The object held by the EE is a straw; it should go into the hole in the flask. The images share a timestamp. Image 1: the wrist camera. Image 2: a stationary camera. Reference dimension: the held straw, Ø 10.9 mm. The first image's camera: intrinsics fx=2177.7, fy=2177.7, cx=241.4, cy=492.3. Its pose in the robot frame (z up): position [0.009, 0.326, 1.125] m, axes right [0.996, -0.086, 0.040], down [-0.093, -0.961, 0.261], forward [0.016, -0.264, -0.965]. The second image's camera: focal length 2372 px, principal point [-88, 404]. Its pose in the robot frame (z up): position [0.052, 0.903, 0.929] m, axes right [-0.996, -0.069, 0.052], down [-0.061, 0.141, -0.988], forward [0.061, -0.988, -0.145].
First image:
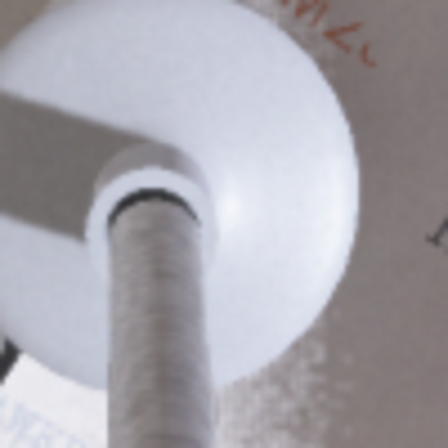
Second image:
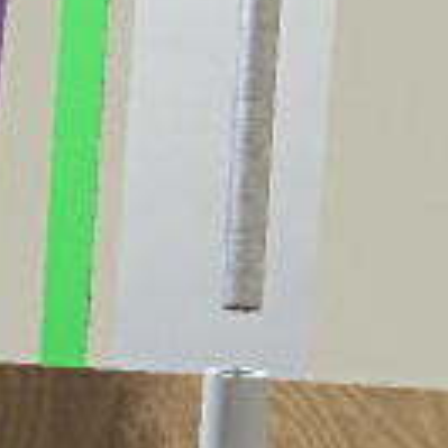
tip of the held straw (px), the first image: [155, 242]
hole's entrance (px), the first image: [152, 235]
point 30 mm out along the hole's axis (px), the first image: [152, 274]
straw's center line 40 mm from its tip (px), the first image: [161, 409]
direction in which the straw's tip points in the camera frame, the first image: [-0.05, -0.53, 0.85]
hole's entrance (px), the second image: [237, 372]
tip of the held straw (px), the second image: [240, 308]
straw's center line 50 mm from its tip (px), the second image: [252, 121]
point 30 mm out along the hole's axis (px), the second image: [245, 257]
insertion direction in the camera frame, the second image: [-0.05, 0.99, 0.14]
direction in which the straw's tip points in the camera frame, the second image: [-0.08, 0.99, -0.14]
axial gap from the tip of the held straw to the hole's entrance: 17 mm
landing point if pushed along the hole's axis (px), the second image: [236, 372]
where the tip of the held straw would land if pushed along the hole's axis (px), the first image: [154, 222]
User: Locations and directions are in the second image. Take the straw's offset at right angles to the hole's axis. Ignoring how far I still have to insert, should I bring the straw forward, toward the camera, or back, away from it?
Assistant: I should bring it back.
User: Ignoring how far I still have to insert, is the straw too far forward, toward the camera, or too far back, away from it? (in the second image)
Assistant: It's too far forward.
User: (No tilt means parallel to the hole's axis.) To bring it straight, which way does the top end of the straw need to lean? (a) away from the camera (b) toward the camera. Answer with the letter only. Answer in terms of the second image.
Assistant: b
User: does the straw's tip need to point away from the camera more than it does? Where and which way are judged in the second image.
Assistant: yes
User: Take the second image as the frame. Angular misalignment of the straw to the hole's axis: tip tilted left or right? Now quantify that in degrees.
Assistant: right, 0.5 deg
